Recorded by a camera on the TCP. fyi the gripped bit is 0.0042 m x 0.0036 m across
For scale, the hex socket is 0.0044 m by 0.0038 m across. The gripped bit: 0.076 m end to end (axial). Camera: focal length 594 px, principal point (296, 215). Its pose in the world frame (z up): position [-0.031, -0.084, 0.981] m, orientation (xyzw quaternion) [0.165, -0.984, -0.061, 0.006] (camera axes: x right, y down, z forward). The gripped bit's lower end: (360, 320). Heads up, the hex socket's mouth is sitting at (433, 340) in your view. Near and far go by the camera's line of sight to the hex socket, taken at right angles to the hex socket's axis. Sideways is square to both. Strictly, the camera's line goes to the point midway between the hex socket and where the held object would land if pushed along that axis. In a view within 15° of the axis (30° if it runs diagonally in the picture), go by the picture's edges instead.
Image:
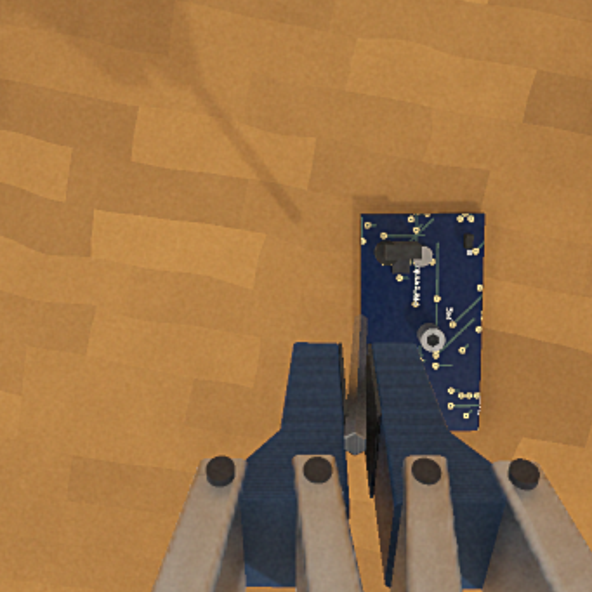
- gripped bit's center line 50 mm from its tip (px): (357, 385)
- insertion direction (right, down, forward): [0.01, -0.12, 0.99]
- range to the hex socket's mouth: 19.5 cm
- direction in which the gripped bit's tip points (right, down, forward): [0.12, -0.10, 0.99]
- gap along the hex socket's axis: 13 mm
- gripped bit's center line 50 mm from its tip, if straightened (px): (384, 392)
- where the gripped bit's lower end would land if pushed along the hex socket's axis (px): (356, 308)
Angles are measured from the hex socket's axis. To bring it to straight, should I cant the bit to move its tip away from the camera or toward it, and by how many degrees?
Tip toward the camera, 4°
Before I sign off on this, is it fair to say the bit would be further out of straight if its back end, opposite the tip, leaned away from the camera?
No
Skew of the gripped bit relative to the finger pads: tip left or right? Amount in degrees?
right, 6°
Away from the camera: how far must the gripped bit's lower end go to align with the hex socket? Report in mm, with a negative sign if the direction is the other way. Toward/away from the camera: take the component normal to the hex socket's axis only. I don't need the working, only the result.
20
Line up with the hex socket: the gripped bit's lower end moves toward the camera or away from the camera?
away
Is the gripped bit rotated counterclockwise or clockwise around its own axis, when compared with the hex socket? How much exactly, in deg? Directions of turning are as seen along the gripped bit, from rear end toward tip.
Can't tell exactly from this view: somewhere between 11° clockwise and 20° counterclockwise. I'd look again from closer, or from another side.
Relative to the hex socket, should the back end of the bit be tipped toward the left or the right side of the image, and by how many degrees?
Toward the right side, 5 degrees
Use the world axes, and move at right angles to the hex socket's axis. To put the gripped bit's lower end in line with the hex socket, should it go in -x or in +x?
-x
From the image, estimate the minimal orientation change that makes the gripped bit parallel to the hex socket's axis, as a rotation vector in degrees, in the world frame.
[1, -6, 0]
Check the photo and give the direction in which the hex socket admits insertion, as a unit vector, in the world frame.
[0.00, 0.00, -1.00]
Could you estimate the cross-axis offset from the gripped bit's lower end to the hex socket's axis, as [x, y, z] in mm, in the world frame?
[-26.0, 1.7, 0.0]
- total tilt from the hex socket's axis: 6°
